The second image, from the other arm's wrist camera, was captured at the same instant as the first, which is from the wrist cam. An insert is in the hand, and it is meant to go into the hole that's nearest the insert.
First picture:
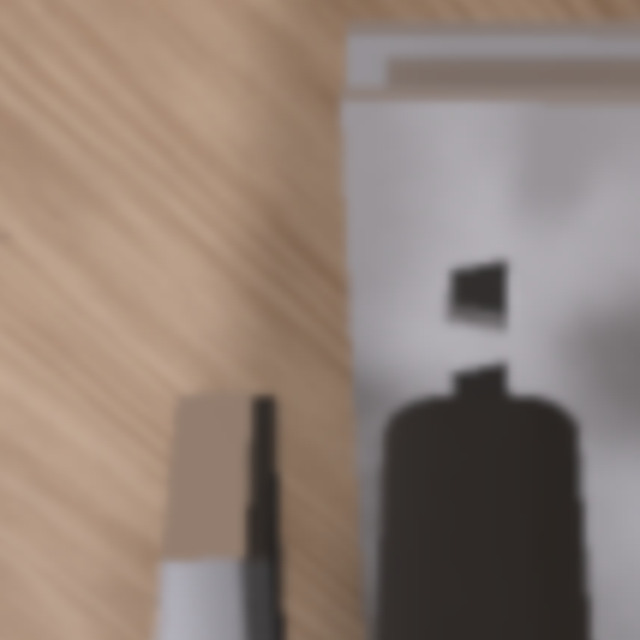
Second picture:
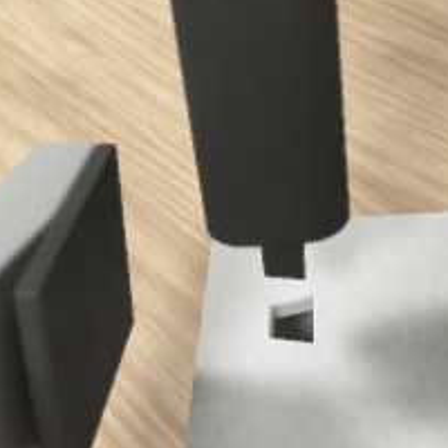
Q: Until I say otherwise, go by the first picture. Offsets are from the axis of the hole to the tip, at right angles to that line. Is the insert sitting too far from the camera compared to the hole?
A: Yes
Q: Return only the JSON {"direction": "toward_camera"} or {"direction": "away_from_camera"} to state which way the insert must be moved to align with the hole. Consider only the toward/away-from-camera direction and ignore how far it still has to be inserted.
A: {"direction": "toward_camera"}
